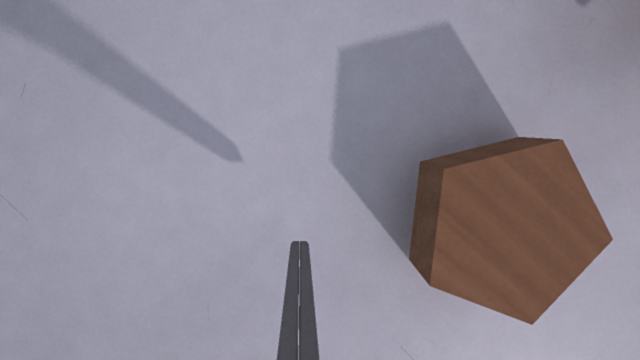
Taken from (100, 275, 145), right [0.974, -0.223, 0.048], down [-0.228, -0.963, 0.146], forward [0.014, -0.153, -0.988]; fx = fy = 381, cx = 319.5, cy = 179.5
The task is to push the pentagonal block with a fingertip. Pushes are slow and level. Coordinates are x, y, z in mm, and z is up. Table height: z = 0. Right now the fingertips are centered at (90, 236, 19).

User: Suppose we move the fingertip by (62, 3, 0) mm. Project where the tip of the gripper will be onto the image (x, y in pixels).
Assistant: (474, 193)

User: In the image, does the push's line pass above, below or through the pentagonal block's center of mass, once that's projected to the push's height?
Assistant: Above it

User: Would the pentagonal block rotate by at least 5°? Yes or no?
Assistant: Yes

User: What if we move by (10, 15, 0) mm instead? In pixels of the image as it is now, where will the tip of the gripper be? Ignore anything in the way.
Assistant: (317, 195)

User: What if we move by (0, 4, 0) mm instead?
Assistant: (296, 231)

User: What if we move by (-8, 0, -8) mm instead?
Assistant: (279, 242)
